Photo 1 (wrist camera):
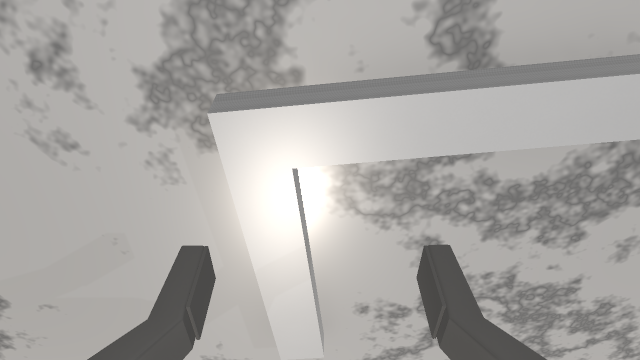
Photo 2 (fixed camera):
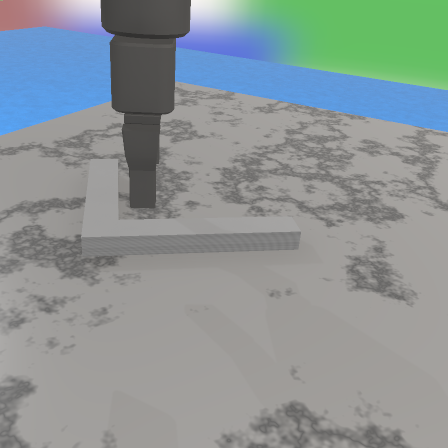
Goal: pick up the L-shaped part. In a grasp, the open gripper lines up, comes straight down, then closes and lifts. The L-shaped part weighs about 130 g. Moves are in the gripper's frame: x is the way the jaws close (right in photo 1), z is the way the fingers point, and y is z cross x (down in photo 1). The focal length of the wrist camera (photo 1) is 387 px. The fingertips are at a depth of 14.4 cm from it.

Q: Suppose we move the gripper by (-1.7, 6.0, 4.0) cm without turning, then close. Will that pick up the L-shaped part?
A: Yes
